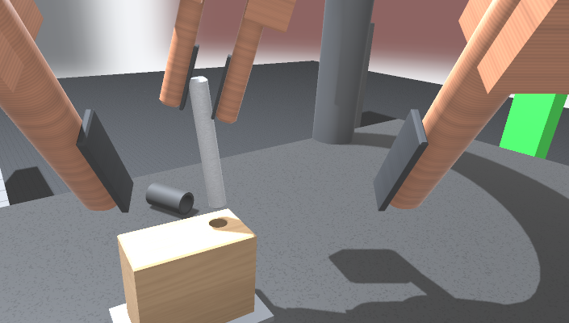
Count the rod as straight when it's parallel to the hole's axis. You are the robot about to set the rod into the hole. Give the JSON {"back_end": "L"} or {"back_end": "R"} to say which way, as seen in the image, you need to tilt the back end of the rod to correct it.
{"back_end": "R"}
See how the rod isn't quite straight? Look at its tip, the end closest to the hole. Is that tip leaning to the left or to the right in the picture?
Right
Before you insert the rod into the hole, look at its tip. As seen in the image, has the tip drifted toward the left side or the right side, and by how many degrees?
The right side, 7.6 degrees
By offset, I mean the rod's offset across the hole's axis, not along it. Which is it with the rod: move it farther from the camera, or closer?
Move it closer to the camera, 3.7 mm.
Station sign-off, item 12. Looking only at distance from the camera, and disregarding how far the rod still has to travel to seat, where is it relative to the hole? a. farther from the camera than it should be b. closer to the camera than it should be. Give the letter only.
a
